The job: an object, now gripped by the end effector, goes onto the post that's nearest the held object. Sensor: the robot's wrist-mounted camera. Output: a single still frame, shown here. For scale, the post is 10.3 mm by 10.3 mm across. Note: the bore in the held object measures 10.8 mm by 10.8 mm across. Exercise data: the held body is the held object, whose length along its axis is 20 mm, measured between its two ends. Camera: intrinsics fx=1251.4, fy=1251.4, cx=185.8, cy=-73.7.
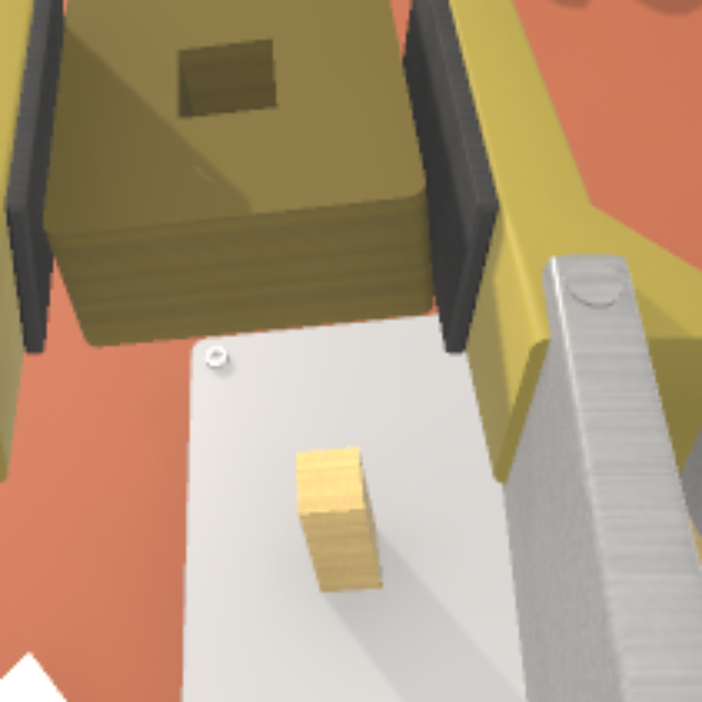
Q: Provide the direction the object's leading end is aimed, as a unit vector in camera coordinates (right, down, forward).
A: [0.17, 0.78, 0.60]
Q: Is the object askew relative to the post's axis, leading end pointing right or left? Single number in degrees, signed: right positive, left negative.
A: -2
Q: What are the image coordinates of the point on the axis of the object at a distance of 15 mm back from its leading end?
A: [232, 107]
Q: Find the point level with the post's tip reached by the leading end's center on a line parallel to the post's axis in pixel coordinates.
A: [333, 517]
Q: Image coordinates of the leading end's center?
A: [250, 193]
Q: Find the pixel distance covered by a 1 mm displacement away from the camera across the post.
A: 6.0
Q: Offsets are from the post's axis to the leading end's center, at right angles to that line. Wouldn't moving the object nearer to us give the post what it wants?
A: No
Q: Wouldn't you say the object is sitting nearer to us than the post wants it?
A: Yes
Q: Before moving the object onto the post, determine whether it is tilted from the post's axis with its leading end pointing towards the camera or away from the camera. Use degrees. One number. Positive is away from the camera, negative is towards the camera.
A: 2
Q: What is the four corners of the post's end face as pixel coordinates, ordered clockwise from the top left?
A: [295, 452], [358, 447], [364, 508], [298, 514]
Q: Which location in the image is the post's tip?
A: [328, 480]
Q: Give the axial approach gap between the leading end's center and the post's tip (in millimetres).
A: 75 mm
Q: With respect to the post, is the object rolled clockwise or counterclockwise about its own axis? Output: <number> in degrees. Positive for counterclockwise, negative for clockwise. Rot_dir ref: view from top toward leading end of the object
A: 1
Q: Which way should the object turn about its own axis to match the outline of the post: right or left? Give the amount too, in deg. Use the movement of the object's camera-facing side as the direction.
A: Left, 1°
